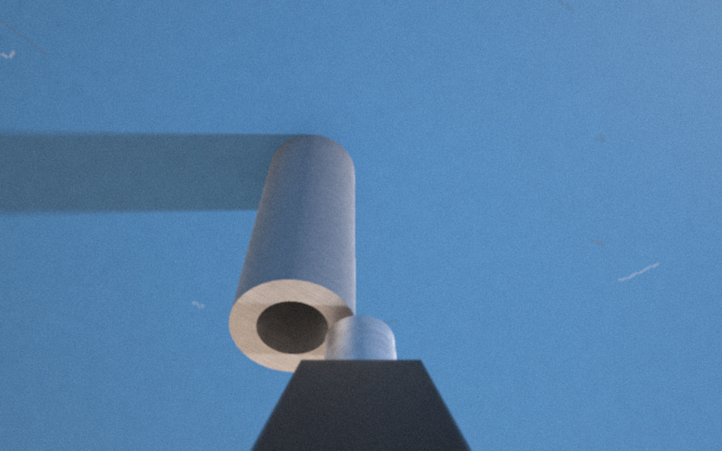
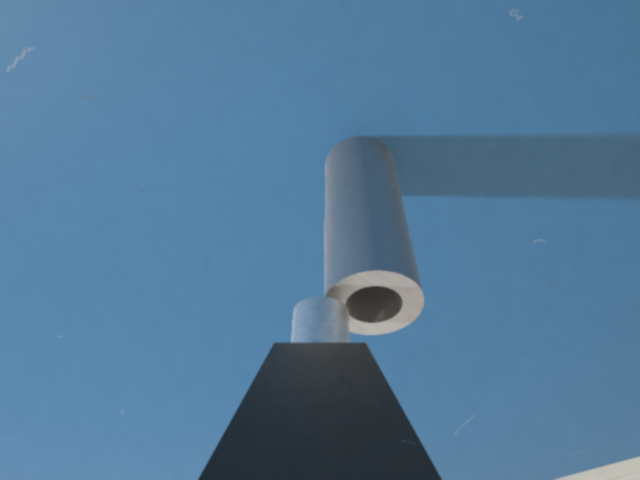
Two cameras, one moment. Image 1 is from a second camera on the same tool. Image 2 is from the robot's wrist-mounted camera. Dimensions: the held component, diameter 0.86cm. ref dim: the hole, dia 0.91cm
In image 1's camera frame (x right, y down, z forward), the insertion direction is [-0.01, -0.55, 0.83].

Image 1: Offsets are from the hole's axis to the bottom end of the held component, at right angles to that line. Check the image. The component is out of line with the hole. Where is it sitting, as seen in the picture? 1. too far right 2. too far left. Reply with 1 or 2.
1
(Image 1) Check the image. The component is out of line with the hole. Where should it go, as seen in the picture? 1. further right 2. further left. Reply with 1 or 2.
2
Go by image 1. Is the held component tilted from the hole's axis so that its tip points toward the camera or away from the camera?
away
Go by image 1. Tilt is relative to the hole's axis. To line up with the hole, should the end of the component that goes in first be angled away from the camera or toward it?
toward
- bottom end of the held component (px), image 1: (359, 342)
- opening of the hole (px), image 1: (292, 328)
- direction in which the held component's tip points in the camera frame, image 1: [-0.02, -0.49, 0.87]
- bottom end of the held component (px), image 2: (321, 312)
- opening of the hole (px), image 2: (373, 305)
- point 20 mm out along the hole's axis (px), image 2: (387, 430)
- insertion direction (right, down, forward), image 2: [0.01, -0.66, 0.75]
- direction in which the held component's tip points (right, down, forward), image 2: [0.02, -0.72, 0.69]
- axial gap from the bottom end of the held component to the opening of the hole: 0.21 cm
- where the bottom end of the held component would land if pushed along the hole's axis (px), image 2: (321, 302)
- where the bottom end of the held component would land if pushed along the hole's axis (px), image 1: (359, 331)
